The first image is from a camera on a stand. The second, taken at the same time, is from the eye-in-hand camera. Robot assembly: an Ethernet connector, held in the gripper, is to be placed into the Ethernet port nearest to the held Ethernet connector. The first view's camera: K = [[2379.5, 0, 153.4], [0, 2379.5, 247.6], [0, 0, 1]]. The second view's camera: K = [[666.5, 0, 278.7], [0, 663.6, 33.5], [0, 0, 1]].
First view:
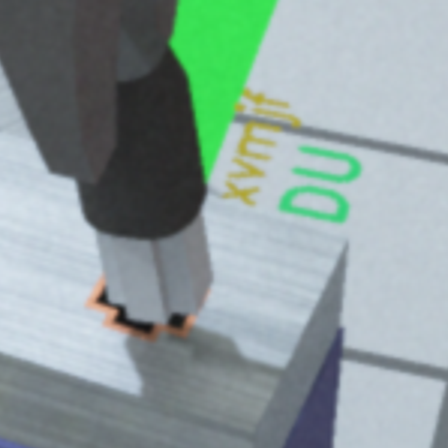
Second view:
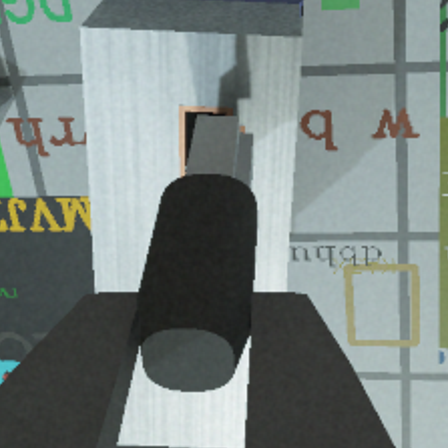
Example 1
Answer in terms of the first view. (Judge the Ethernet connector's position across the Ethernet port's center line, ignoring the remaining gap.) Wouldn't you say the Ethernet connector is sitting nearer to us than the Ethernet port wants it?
Yes

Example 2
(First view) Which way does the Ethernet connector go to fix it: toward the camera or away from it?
Away from the camera, 3.8 mm.

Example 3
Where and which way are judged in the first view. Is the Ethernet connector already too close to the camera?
Yes

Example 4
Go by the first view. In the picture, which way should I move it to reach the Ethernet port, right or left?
left

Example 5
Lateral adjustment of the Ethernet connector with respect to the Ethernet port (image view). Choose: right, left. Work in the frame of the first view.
Left

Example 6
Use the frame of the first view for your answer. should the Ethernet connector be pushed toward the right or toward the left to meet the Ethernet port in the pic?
toward the left

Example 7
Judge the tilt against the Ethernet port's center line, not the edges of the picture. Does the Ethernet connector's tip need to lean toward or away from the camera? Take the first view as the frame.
It needs to lean away from the camera.

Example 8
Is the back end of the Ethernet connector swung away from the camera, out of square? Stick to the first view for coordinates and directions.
Yes

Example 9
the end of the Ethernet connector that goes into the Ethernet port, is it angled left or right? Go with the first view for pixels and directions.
right

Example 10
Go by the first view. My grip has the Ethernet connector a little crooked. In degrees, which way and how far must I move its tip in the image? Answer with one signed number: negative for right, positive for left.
8°

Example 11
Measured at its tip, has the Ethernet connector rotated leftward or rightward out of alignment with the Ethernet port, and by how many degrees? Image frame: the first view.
Rightward, 8°

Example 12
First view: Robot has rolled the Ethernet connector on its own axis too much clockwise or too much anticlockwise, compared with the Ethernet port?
anticlockwise

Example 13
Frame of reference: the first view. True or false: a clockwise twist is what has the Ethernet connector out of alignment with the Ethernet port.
False

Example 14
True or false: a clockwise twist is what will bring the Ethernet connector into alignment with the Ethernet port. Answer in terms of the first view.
True
